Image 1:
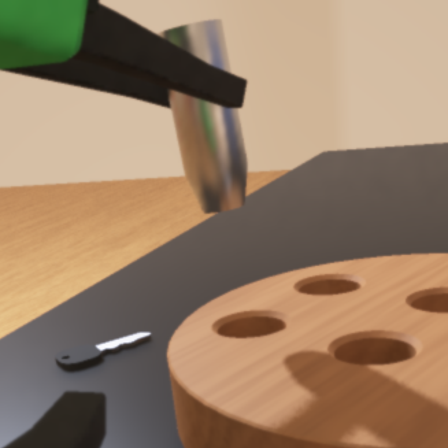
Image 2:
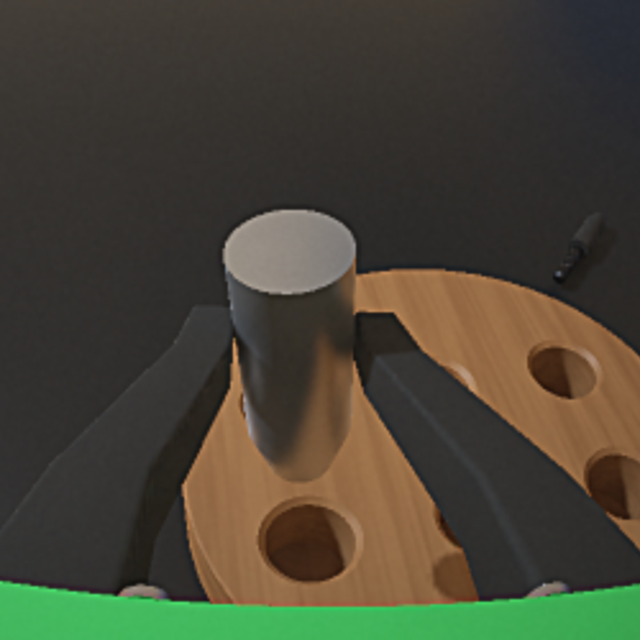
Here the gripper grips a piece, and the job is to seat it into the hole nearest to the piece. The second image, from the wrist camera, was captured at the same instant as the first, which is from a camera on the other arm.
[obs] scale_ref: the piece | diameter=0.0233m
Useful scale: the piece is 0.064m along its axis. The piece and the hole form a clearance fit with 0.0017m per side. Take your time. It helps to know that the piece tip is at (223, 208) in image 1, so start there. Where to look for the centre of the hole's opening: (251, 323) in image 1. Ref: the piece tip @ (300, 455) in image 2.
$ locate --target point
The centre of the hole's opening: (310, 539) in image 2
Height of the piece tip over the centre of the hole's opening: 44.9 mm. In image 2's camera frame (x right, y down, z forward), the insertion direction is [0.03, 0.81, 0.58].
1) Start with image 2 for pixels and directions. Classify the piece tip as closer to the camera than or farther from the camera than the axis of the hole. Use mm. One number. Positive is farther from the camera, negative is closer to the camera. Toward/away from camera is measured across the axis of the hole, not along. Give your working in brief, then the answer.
Image 2: tip at (300, 455), hole at (310, 539)
Image 1: tip at (223, 208), hole at (251, 323)
Let g be the gap along the axis, d the offset away from image 2's camera, and s the offset to the right in image 2
s ≈ -5.9 mm
In image 2 it looks 19.6 mm out along the axis: 0.5 g + 0.87 d + 0.02 s = 19.6
In image 1 it looks 43.3 mm out along the axis: 0.94 g + 0.18 d - 0.28 s = 43.3
Solving: g = 44.9 mm, d = -3.1 mm
So: -3.1
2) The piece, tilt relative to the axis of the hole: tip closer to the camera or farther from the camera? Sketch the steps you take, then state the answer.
If it were straight, the piece would be seen about 36° from end-on
It's seen about 34° from end-on
Its top leans 36 - 34 = 2° closer to the camera, so its tip points farther from the camera
So: farther
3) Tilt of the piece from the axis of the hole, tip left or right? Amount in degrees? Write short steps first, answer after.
Tip at (300, 455)
50 mm back along its center line: (293, 304)
If it were straight, that would be at (316, 298)
The difference has a component of 22.8 px left
At about 5.27 px/mm, that's 22.8 / 5.27 = 4.3 mm
Its top leans asin(4.3 / 50) = 5° that way, so its tip points right
So: right, 5 degrees
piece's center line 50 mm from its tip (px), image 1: (196, 68)
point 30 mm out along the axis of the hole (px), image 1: (243, 247)
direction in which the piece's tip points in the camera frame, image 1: [0.20, 0.94, 0.27]
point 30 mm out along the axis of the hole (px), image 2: (320, 482)
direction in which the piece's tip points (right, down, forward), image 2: [0.12, 0.79, 0.60]
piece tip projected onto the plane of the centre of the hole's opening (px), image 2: (289, 545)
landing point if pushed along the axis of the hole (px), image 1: (236, 322)
